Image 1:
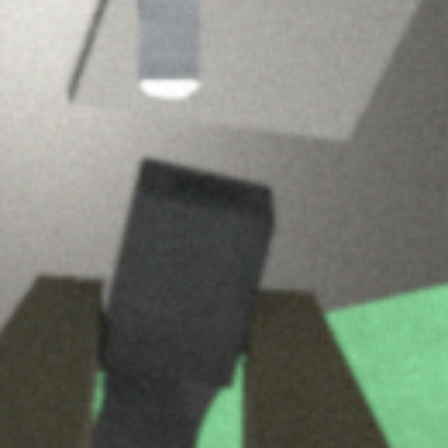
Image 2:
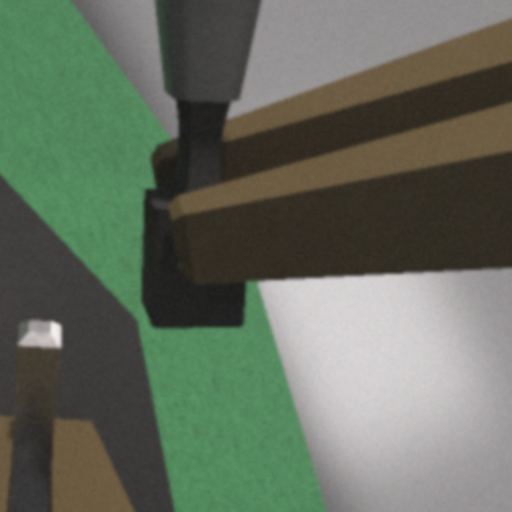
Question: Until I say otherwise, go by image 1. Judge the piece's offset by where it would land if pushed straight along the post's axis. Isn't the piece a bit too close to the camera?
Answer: Yes
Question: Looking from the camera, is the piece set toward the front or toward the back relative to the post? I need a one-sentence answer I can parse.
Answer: It is set toward the front.
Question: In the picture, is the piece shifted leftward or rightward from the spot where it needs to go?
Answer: It's shifted rightward.
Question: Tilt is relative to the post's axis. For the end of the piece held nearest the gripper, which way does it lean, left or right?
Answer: left
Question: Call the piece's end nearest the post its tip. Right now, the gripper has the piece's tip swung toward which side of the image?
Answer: Right
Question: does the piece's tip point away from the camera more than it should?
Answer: no
